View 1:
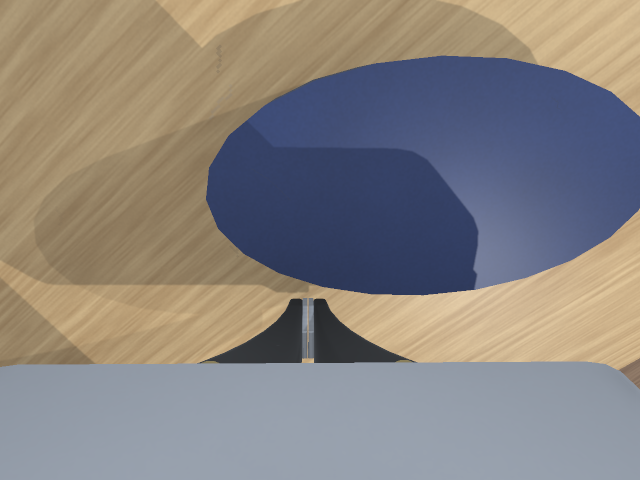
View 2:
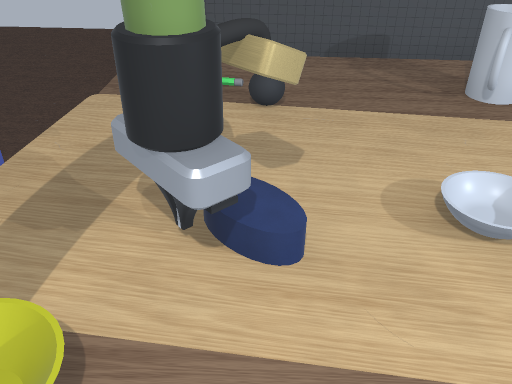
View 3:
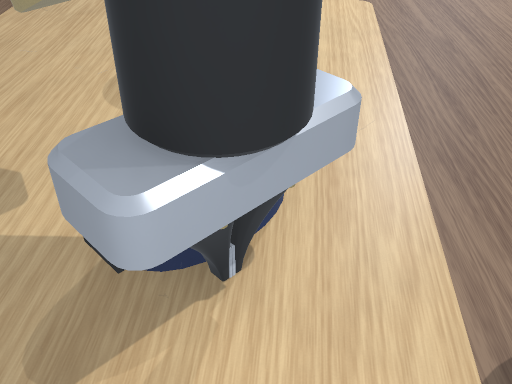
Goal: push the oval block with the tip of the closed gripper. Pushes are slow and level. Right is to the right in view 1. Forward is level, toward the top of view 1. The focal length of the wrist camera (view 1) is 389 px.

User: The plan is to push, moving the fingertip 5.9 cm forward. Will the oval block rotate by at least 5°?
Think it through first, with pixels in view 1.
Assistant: The push goes from (308, 310) to (304, 111).
In view 1, it goes mostly up.
The center of mass is at (415, 174). Projected to the push's height, it's at (411, 171).
The push's line passes left of the center of mass.
Pushing up, left of the center of mass, turns it clockwise.
Answer: Yes.

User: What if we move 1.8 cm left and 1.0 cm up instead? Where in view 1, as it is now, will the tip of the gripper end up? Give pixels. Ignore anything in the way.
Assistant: (244, 330)

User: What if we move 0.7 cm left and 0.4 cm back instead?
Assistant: (285, 320)

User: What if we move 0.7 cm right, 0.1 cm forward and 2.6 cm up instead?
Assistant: (335, 365)

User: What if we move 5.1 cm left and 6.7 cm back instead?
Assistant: (175, 464)

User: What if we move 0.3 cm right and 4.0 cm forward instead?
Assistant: (318, 184)

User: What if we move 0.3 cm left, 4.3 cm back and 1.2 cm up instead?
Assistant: (299, 444)
